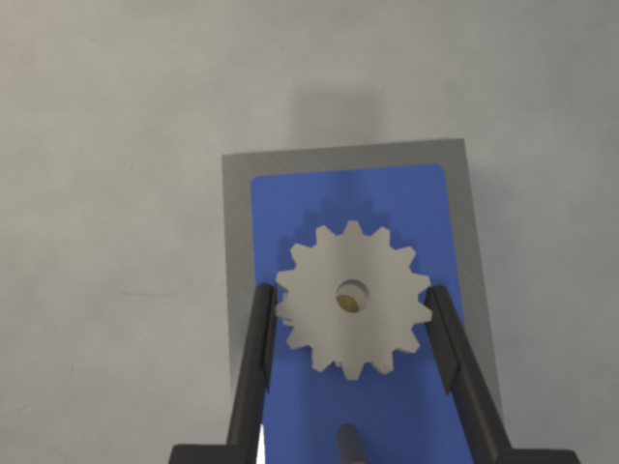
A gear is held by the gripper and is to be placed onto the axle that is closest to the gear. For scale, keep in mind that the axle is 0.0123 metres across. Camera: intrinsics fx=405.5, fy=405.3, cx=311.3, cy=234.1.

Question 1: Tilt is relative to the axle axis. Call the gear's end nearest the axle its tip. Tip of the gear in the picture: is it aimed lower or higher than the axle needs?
lower
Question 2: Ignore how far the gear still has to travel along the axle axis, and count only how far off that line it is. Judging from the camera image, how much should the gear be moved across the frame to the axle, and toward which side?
1.6 mm toward the left
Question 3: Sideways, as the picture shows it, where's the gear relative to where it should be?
Too far right
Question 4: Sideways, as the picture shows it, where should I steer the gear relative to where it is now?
Further left
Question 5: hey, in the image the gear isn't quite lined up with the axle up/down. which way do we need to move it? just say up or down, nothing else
down
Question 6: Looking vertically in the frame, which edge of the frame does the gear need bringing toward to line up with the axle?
The bottom edge
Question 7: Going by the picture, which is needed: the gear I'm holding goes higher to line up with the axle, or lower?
lower
